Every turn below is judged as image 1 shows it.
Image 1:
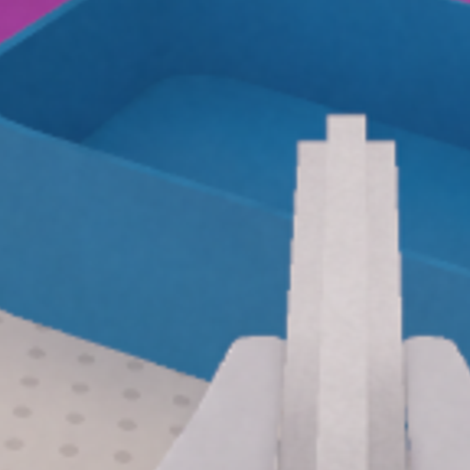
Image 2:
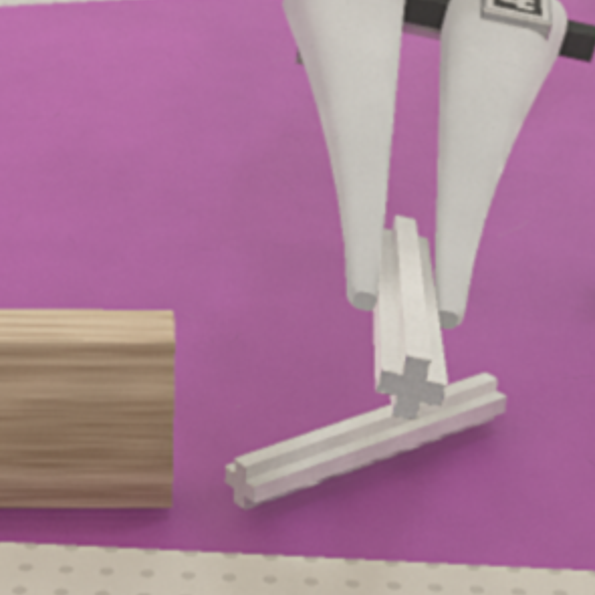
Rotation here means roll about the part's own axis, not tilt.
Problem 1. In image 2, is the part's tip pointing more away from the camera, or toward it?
toward
